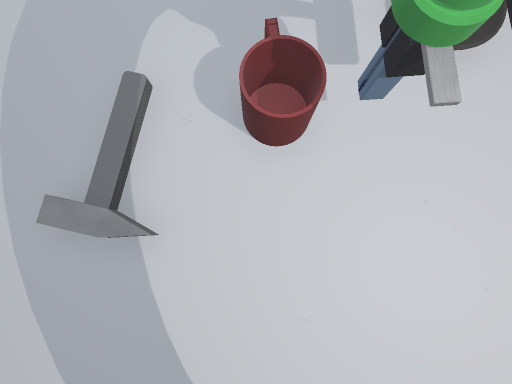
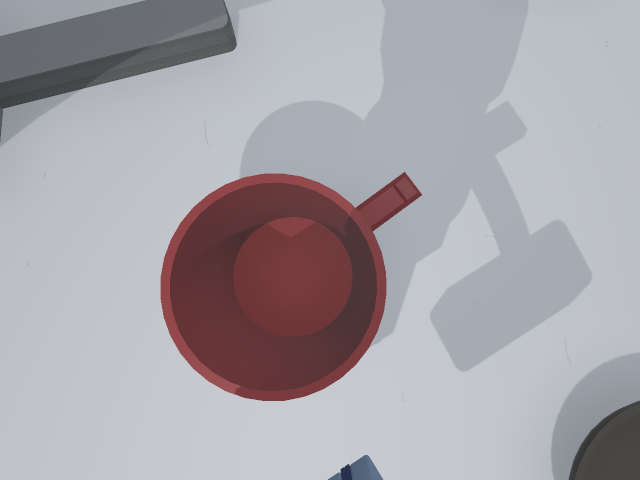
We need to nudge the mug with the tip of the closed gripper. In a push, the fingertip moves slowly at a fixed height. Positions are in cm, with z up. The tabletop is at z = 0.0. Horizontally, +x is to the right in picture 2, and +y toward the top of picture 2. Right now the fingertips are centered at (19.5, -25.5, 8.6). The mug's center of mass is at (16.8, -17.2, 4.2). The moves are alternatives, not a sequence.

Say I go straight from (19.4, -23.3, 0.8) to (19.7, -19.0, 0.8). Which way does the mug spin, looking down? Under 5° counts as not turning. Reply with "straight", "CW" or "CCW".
CCW

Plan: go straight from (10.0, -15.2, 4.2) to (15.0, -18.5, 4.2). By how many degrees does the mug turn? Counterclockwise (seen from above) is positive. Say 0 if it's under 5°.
28

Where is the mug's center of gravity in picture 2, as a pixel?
(296, 271)

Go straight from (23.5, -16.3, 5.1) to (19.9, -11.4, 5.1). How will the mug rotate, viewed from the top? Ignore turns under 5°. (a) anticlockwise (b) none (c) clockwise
a

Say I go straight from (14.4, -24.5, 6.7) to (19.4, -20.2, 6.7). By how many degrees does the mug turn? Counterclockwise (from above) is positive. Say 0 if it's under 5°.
33

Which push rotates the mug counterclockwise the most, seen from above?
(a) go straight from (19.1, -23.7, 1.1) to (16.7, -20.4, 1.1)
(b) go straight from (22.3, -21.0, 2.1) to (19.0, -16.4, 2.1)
(b)

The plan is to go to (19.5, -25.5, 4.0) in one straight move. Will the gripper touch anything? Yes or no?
No
